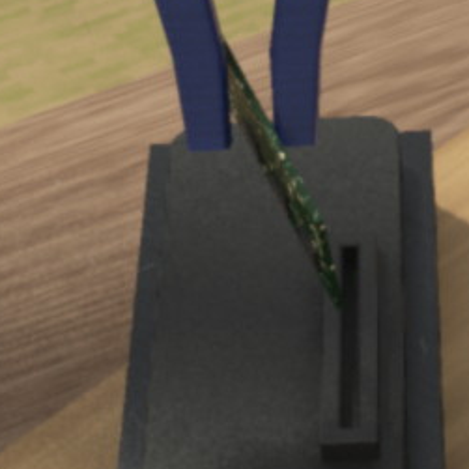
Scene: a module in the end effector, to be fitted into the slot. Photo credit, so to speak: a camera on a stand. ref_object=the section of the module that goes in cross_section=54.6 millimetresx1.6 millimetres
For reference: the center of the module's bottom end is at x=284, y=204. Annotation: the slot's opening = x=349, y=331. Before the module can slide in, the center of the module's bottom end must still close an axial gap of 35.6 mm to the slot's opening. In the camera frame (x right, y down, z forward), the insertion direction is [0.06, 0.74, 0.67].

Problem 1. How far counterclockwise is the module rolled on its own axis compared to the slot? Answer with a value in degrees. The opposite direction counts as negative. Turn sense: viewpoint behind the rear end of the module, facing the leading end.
24
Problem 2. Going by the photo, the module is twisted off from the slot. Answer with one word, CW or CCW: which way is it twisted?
CCW
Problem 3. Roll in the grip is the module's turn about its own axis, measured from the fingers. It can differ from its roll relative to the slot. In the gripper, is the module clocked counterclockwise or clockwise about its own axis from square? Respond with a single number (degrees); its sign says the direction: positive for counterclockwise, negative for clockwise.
24
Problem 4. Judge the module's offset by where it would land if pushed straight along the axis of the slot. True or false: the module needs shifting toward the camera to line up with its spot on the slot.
True
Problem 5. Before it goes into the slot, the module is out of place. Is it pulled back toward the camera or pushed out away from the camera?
Pushed out
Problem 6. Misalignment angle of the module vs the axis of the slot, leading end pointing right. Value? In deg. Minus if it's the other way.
4
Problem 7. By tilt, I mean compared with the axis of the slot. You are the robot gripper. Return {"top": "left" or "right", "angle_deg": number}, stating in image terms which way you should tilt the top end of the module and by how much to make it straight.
{"top": "right", "angle_deg": 4}
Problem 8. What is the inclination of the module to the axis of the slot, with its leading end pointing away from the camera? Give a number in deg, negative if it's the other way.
21
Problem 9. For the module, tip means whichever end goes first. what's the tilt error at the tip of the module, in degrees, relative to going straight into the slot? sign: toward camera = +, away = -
-21°
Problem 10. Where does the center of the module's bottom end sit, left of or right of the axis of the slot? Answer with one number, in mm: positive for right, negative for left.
-10.7
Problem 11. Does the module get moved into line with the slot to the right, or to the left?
right
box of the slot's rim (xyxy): [340, 243, 357, 426]
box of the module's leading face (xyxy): [230, 106, 342, 307]
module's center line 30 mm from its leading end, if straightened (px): x=271, y=93
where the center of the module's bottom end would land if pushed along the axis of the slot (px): x=299, y=325
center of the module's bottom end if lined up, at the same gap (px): x=337, y=210
